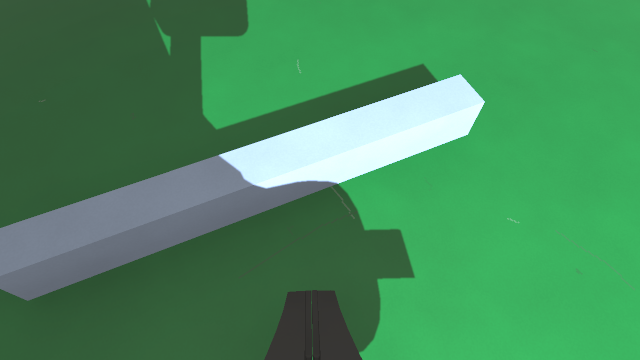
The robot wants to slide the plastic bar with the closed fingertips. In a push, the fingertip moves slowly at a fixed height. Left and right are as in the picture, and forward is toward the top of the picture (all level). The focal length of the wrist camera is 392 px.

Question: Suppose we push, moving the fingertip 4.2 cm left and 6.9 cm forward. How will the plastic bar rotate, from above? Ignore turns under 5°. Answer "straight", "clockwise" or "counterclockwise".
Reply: clockwise
